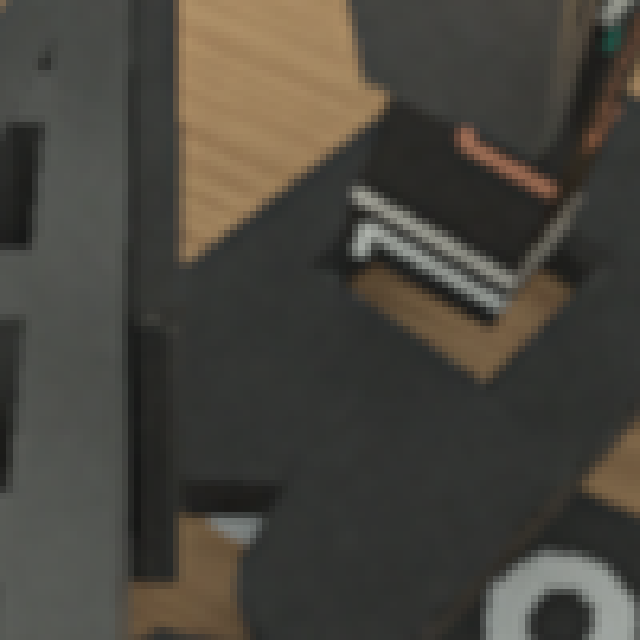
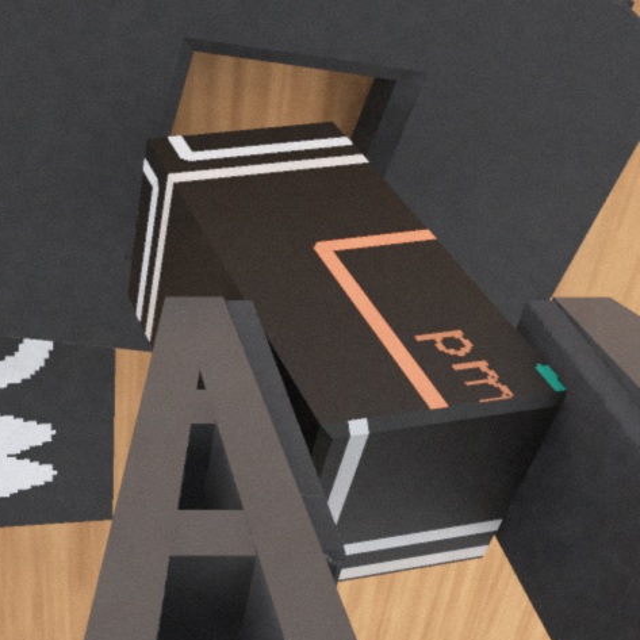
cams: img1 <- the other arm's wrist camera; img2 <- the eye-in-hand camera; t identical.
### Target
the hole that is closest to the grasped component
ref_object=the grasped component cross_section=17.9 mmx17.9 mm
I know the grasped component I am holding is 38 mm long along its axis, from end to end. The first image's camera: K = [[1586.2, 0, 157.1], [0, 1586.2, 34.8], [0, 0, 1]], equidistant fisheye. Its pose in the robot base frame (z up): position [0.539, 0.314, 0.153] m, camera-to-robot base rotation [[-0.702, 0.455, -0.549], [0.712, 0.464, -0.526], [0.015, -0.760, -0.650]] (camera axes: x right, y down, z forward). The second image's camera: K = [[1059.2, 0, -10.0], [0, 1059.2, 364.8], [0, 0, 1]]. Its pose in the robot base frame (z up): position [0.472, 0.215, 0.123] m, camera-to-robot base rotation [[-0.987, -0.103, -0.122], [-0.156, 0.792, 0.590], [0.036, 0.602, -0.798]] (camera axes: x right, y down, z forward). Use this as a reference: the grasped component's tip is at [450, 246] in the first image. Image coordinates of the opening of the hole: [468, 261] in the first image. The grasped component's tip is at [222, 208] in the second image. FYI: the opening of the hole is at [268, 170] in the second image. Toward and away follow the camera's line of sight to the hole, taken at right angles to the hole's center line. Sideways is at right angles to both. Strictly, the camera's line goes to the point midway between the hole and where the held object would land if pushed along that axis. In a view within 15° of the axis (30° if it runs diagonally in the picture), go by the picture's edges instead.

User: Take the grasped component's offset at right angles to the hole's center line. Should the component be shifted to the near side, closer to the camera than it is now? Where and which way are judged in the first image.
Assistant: No
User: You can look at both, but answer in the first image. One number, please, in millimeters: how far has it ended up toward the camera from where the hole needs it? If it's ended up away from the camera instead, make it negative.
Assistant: +6.1 mm
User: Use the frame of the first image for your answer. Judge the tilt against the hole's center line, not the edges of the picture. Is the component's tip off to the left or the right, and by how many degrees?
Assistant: The left, 8°
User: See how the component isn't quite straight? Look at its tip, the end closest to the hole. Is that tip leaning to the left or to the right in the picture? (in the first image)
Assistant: Left
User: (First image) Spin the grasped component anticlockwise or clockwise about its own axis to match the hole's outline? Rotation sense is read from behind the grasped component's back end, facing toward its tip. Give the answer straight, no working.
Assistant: clockwise
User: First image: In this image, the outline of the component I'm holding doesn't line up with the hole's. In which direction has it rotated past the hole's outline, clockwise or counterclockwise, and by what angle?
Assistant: Counterclockwise, 9°.
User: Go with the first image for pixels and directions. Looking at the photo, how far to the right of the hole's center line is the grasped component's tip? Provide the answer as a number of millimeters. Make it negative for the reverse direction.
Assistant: -2.3
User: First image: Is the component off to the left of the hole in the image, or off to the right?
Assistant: It's off to the left.
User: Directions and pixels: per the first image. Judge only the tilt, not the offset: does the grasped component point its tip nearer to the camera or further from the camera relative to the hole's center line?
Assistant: nearer
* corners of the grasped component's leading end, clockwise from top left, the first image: [417, 171], [549, 245], [485, 328], [344, 246]
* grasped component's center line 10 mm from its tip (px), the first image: [479, 173]
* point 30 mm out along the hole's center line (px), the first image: [514, 56]
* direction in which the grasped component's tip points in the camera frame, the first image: [-0.18, 0.80, 0.58]
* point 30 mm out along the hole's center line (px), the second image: [358, 338]
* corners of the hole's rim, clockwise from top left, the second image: [197, 58], [403, 87], [329, 268], [144, 246]
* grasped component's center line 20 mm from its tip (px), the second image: [308, 340]
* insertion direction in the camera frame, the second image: [-0.04, -0.60, 0.80]
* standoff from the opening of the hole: 8.4 mm
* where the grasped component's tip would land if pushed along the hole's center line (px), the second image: [205, 169]
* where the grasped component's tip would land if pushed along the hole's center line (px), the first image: [438, 298]
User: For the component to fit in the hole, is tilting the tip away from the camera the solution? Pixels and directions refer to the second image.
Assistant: Yes
